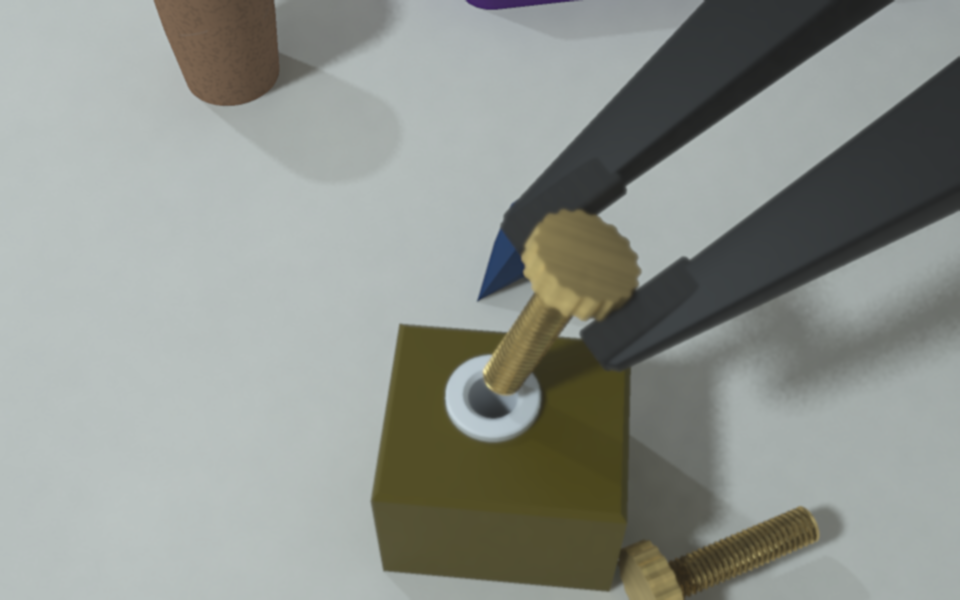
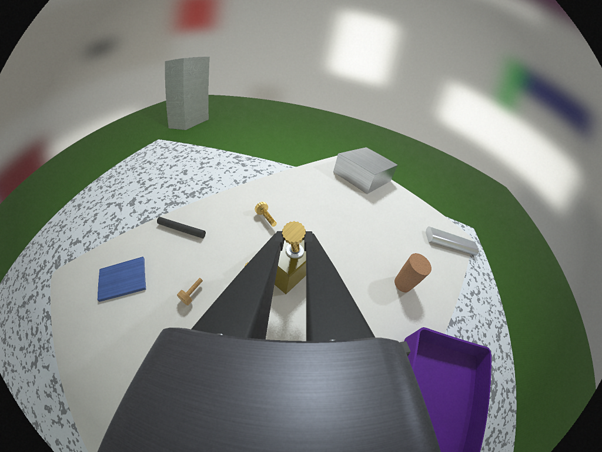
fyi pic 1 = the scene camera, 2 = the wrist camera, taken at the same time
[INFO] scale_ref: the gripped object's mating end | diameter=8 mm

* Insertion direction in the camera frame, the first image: [0.00, 0.57, 0.82]
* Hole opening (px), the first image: (493, 394)
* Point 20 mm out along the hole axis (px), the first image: (494, 336)
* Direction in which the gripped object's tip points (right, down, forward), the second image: [0.01, 0.47, 0.88]
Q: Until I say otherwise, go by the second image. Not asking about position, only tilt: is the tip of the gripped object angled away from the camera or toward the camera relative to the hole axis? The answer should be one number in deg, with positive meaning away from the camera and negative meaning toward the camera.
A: 20
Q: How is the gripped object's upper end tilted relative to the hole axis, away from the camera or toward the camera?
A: Toward
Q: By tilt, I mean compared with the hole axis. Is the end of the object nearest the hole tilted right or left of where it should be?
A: right
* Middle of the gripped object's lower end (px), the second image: (295, 248)
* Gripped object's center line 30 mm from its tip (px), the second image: (294, 235)
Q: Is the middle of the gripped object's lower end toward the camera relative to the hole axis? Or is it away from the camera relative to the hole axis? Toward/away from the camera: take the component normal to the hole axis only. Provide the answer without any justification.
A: Toward
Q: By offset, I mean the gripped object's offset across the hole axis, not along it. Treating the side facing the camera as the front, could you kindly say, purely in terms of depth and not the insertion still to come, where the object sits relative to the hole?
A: In front of it
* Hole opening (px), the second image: (295, 249)
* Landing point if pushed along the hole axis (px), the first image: (501, 388)
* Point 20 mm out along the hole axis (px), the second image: (297, 236)
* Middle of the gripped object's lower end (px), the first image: (501, 378)
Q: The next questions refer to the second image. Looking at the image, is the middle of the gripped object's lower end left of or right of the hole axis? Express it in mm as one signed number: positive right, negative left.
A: 0
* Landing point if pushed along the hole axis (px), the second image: (295, 251)
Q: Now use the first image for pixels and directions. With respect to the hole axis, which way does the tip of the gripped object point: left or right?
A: Left
